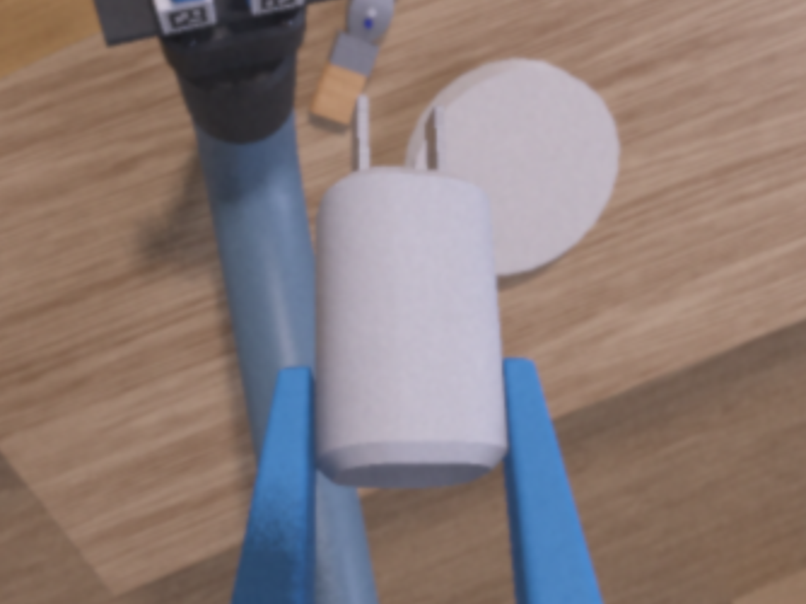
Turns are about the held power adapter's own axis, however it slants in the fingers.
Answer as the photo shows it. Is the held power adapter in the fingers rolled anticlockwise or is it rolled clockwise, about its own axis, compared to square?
clockwise
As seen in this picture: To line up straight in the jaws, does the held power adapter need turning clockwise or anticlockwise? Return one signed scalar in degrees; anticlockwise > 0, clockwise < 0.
+15
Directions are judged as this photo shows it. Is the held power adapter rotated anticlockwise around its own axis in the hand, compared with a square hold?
no
